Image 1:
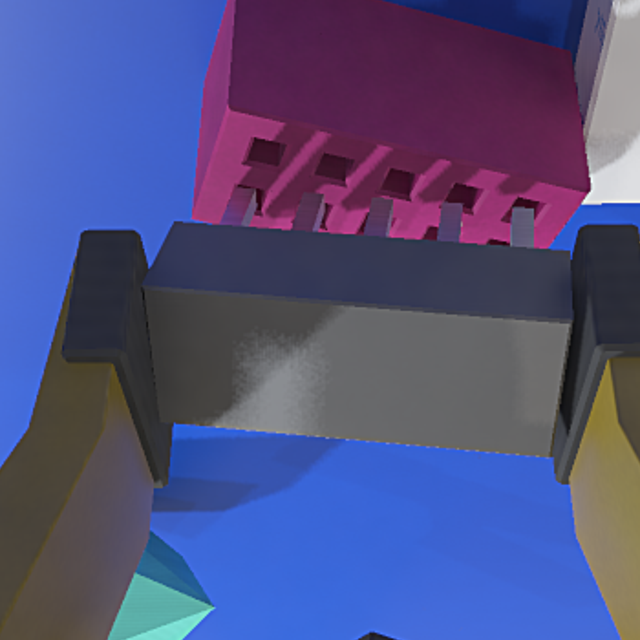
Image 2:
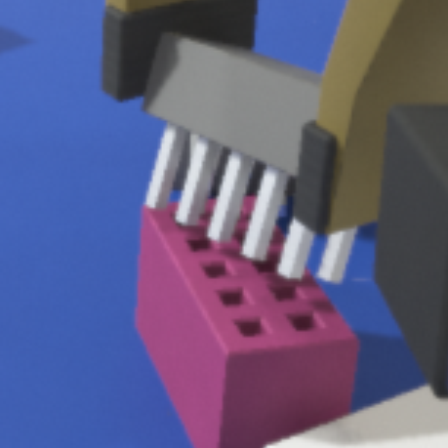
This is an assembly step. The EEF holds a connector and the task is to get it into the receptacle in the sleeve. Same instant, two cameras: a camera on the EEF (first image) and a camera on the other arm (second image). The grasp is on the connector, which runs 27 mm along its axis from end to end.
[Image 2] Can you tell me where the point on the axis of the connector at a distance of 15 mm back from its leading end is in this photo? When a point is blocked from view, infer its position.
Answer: [265, 146]

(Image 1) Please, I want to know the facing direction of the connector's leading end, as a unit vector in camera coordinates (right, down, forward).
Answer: [0.13, -0.60, 0.79]

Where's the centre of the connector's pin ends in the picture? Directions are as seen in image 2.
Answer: [238, 241]

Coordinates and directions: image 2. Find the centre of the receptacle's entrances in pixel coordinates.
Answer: [242, 266]

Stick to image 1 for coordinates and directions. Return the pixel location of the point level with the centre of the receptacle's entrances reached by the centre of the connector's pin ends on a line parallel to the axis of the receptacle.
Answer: [381, 210]

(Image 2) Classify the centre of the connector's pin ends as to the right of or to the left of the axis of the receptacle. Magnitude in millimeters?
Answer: Left, 1.1 mm

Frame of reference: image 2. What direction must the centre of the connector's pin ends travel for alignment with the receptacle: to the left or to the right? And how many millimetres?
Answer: Right, 1.1 mm

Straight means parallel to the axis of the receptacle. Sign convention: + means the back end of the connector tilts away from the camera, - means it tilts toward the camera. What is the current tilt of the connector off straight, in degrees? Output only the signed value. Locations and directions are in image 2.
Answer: +19.1

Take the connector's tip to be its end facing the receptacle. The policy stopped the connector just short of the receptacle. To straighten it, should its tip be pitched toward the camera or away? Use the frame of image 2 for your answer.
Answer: Its tip should be pitched away from the camera.

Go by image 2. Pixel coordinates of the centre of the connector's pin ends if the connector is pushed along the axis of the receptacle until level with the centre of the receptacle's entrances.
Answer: [236, 264]

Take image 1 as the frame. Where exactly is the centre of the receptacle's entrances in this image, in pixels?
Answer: [388, 206]

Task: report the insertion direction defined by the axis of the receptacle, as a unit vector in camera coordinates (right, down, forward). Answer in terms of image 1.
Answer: [-0.01, -0.85, 0.53]

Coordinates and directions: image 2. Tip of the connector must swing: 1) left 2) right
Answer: 2

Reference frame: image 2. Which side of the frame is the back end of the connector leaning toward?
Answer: Right

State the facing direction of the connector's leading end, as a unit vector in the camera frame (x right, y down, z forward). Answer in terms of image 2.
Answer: [-0.25, 0.95, 0.18]

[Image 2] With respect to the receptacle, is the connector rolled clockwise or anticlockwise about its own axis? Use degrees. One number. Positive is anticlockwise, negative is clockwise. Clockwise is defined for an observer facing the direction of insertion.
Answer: 18.8

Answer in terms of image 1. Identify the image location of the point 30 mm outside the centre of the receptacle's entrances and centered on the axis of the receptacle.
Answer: [394, 425]

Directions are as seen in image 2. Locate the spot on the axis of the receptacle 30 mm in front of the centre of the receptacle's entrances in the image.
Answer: [259, 87]

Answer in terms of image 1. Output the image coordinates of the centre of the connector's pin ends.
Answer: [381, 237]

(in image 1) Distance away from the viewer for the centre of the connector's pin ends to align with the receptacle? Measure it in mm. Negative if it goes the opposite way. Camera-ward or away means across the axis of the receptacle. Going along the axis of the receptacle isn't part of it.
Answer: -0.6
